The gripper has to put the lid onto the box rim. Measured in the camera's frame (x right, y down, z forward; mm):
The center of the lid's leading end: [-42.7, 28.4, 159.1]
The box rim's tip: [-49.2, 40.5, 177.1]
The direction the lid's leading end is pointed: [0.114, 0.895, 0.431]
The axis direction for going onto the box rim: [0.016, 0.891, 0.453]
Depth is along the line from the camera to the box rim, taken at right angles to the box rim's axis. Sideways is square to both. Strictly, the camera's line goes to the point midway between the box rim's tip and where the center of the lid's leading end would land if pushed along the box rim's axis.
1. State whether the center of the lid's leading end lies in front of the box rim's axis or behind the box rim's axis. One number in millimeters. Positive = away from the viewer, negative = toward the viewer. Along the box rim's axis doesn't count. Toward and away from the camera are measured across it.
-12.3
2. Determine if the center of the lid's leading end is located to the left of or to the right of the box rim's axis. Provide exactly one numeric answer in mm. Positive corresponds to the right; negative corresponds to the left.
2.9
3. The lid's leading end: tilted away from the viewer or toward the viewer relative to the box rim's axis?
toward
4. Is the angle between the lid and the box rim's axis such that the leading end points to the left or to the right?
right
